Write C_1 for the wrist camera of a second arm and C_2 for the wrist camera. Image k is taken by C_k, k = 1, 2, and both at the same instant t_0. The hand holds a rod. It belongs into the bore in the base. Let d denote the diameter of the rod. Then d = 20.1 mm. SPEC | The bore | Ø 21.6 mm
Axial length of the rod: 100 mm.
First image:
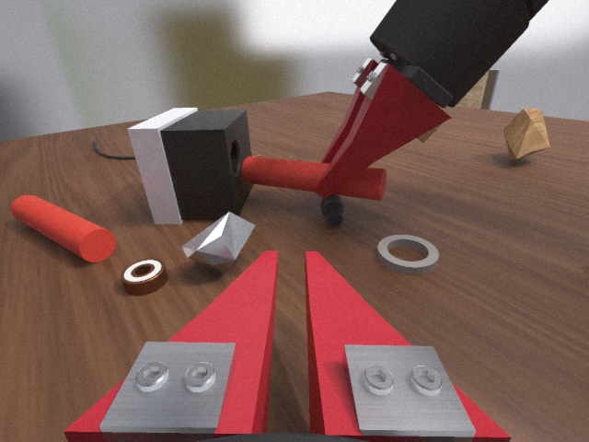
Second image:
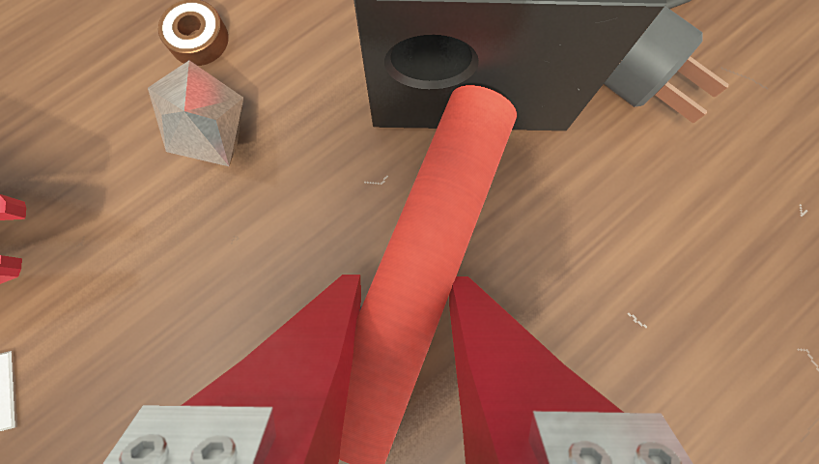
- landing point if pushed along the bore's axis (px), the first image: (243, 170)
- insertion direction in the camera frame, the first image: [-1.00, 0.00, 0.08]
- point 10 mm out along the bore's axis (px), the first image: (250, 158)
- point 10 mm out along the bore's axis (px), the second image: (431, 99)
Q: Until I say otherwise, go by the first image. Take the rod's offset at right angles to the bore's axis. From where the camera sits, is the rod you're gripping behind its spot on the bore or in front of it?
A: Behind
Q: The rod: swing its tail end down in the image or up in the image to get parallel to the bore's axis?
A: up
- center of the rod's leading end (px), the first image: (249, 169)
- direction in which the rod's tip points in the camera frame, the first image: [-0.90, -0.16, 0.40]
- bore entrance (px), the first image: (236, 158)
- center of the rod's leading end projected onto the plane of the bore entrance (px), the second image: (482, 93)
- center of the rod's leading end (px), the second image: (483, 107)
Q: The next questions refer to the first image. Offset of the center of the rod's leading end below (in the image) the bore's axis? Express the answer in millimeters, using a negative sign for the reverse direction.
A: 8.4
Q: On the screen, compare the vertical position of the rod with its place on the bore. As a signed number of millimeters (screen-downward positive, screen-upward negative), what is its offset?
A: +8.4 mm
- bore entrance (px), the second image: (431, 64)
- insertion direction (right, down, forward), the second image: [0.02, -0.98, 0.22]
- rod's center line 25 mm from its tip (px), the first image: (278, 173)
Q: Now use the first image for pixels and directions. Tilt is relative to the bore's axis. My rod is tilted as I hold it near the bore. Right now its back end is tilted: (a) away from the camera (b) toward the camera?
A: b
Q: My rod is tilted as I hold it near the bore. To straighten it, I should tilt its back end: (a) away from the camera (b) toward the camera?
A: a
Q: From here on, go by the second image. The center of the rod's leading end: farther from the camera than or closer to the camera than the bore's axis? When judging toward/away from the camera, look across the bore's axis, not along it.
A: farther
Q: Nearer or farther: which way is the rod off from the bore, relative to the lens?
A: Farther
